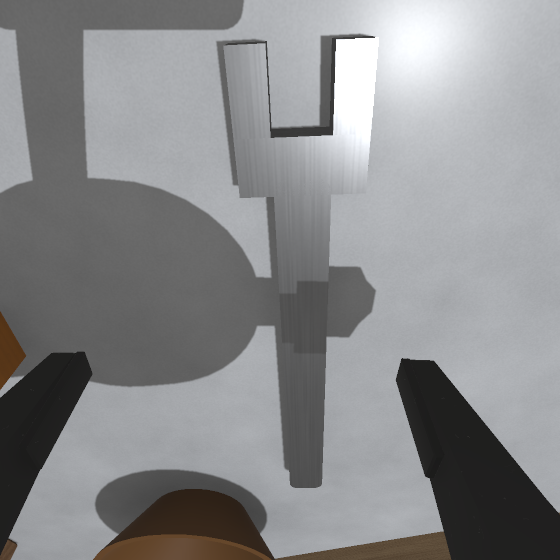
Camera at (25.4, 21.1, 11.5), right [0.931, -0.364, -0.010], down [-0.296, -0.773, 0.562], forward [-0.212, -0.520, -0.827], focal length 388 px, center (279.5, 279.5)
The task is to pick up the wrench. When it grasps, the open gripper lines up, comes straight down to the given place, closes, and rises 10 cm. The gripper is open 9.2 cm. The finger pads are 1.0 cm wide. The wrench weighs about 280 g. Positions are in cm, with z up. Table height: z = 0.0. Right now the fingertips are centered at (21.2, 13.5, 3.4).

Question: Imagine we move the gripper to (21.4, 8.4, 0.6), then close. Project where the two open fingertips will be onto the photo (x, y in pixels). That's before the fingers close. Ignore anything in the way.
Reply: (195, 392) and (412, 397)

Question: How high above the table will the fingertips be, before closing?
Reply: 0.6 cm

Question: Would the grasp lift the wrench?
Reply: Yes
